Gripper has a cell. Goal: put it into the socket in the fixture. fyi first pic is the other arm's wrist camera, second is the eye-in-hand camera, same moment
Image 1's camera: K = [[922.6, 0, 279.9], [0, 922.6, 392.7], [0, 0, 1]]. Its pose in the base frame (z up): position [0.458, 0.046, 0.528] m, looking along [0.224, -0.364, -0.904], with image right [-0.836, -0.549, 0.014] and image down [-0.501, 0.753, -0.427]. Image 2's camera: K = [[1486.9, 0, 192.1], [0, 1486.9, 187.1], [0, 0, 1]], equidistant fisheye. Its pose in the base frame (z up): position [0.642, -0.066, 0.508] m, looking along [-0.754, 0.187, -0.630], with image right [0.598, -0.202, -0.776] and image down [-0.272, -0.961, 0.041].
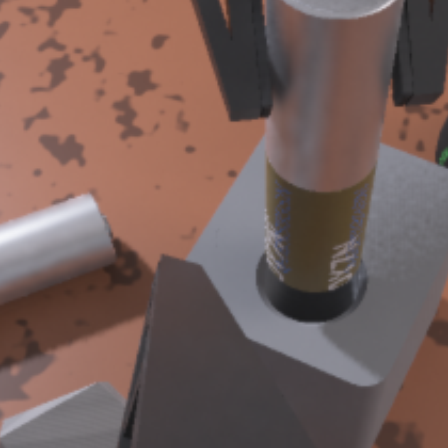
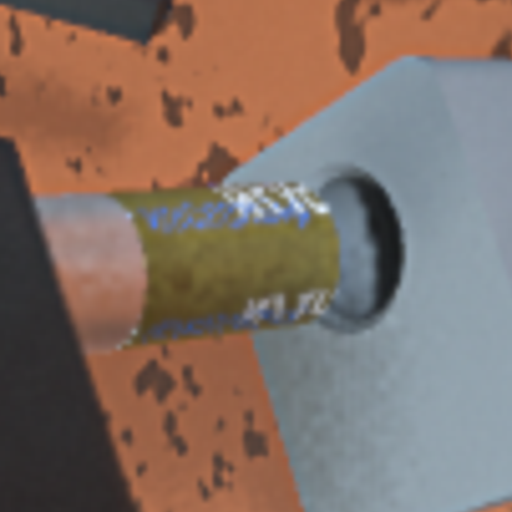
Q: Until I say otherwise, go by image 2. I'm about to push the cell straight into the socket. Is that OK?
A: Yes. It's lined up and straight, so push it straight in.

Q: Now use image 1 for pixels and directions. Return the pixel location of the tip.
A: [313, 252]

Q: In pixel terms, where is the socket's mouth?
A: [311, 277]

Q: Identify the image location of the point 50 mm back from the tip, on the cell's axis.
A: [329, 53]

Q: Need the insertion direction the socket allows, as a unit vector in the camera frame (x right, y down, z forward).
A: [-0.01, 0.43, 0.90]

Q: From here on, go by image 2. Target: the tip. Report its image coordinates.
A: [292, 253]

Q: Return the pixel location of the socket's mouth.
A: [342, 248]

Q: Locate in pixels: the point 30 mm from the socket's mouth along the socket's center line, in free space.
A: [161, 266]

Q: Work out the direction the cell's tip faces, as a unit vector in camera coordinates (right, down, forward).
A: [0.78, -0.04, 0.63]

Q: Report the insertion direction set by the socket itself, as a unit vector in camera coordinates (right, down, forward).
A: [0.78, -0.04, 0.63]

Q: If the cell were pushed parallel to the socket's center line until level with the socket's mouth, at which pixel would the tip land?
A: [342, 249]

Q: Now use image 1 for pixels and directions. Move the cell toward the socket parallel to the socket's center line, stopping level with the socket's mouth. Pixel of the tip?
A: [311, 277]
